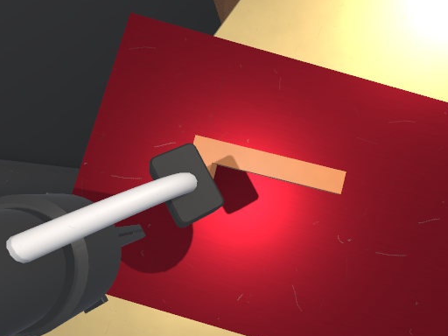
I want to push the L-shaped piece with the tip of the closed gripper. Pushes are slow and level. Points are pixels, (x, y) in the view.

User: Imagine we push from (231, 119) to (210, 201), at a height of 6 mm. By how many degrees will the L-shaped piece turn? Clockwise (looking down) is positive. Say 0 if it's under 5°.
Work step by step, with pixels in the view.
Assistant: In the view, it goes mostly down.
The center of mass is at (249, 171).
The push's line passes left of the center of mass.
Pushing down, left of the center of mass, turns it counterclockwise.
Answer: -37
